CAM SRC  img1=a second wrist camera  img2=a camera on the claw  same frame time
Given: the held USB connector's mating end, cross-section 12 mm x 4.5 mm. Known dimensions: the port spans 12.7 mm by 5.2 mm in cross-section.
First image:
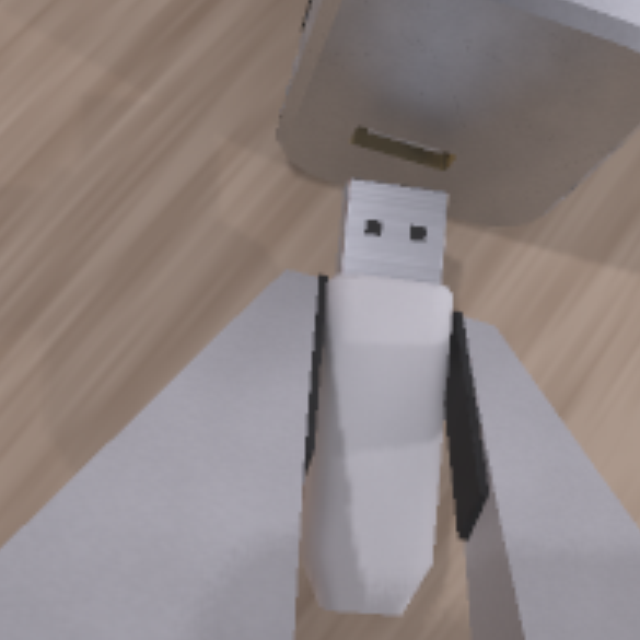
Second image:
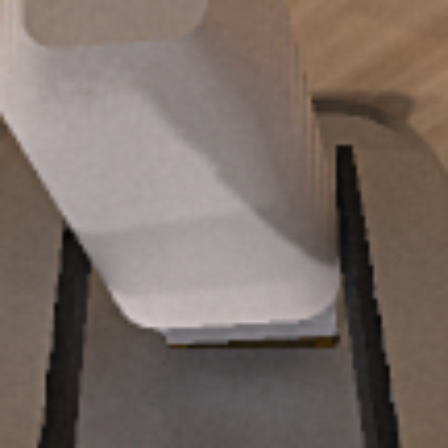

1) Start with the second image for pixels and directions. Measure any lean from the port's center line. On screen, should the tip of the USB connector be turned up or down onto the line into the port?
up

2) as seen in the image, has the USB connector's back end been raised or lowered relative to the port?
it's been raised.

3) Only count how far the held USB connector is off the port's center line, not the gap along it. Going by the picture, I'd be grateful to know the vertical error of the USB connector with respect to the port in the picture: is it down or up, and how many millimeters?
Down, 1.2 mm

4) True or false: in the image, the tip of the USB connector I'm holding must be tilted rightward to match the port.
False

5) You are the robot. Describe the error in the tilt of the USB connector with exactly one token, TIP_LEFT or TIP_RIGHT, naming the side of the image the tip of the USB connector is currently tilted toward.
TIP_RIGHT
